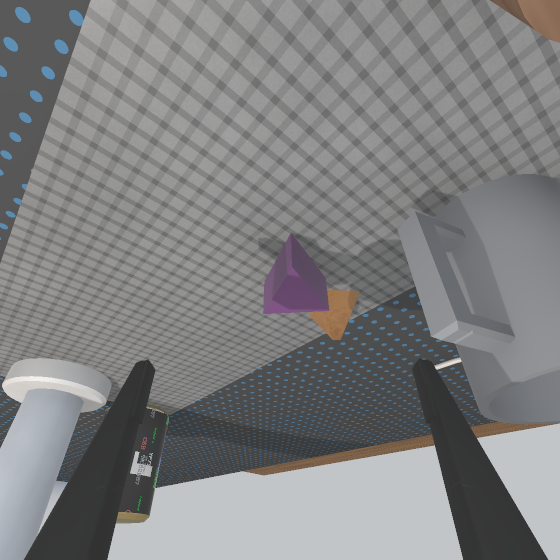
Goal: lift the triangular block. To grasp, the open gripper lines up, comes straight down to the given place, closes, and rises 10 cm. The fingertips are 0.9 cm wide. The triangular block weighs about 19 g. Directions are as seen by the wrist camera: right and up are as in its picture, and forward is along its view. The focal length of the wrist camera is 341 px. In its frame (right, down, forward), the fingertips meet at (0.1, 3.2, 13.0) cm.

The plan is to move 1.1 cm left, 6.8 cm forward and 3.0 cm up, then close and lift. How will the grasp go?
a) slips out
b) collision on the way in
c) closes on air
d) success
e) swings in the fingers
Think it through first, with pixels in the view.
Open fingertips: (177, 284) and (349, 283)
Their height above the table: 1.6 cm
Way in: clear.
The fingers overlap it by 0.9 cm from their tips.
Width at the pads: 2.6 cm
Once gripped, the pads press on it about 25° from head-on.
Weight: about 19 g
Center of mass: (294, 281), 0.2 cm horizontally from the middle of where it's gripped
The pads can hold that.
Answer: d

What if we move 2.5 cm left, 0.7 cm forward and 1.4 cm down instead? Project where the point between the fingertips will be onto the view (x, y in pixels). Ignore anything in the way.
(221, 393)

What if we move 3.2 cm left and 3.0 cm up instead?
(198, 283)

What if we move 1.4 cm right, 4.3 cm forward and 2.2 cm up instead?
(309, 299)

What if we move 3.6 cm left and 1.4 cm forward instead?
(198, 355)

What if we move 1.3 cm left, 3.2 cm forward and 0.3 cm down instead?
(254, 353)

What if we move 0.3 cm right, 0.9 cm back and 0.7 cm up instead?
(291, 350)

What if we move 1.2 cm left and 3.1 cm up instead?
(252, 282)

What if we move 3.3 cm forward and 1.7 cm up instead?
(282, 312)
